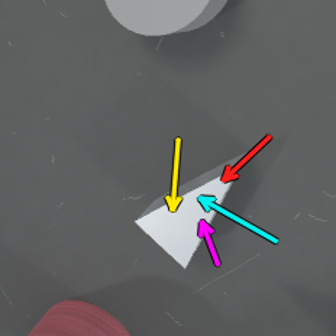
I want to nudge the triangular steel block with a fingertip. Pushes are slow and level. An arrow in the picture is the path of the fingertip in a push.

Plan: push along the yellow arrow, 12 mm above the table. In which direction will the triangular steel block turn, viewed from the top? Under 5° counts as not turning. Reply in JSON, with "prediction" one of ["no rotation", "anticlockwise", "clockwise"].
{"prediction": "anticlockwise"}
